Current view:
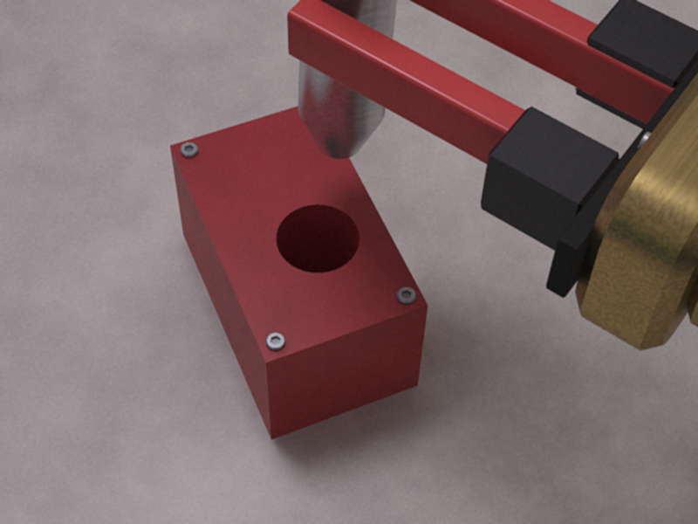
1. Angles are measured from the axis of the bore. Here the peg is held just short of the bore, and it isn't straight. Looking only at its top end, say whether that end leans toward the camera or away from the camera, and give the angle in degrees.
Away from the camera, 2°
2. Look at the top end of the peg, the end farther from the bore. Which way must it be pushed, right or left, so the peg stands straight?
Left
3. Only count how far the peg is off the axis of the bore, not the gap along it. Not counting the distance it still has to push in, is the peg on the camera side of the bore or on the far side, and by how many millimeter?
On the far side, 20 mm.
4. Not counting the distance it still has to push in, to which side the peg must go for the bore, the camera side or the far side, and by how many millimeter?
To the camera side, 20 mm.
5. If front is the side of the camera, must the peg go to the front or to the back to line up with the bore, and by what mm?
To the front, 20 mm.
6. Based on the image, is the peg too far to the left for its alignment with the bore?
No
